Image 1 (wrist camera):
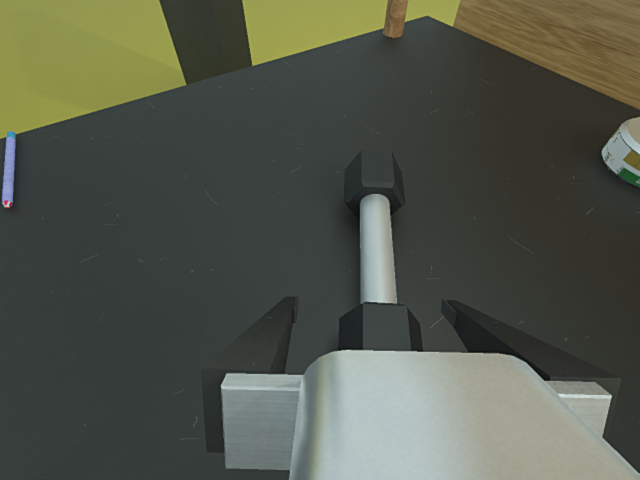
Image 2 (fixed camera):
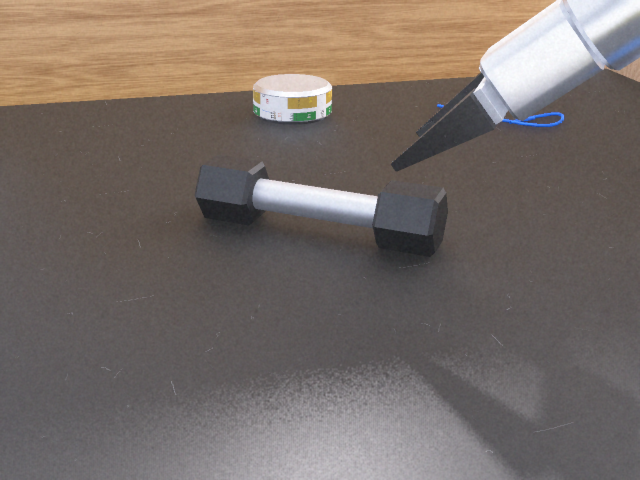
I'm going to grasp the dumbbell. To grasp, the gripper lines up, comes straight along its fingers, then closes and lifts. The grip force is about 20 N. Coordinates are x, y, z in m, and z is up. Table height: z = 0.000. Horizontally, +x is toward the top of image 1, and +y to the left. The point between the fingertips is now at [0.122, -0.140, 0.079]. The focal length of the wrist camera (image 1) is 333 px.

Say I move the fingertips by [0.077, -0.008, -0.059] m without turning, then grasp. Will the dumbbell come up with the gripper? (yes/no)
yes

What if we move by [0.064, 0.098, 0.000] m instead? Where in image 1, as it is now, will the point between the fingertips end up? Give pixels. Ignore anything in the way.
[195, 206]

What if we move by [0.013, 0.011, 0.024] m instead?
[349, 251]

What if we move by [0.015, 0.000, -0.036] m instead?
[360, 308]

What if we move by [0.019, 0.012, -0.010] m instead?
[342, 280]

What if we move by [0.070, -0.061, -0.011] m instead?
[454, 210]

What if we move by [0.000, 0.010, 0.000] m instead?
[349, 303]

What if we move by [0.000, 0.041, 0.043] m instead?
[273, 251]

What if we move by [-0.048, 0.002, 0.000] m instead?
[374, 415]
